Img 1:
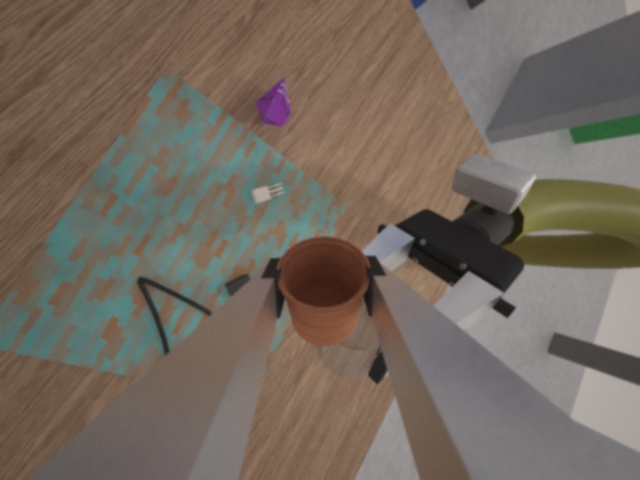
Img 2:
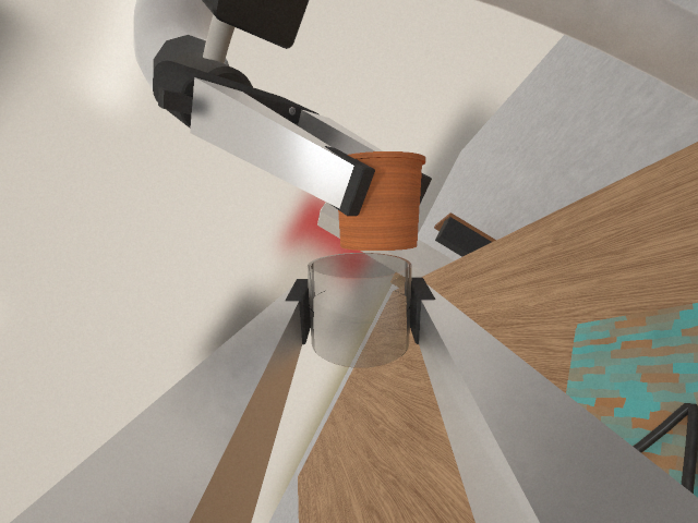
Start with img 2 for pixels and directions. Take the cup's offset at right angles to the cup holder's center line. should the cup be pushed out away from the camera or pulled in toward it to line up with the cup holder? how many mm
pulled in toward the camera, 16.3 mm

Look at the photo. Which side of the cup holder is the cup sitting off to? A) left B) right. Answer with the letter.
B

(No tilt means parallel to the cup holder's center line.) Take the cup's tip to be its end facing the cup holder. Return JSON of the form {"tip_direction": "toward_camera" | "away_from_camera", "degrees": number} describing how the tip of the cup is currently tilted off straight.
{"tip_direction": "toward_camera", "degrees": 5}

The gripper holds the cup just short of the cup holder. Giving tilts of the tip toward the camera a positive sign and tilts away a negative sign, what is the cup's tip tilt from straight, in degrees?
+5°
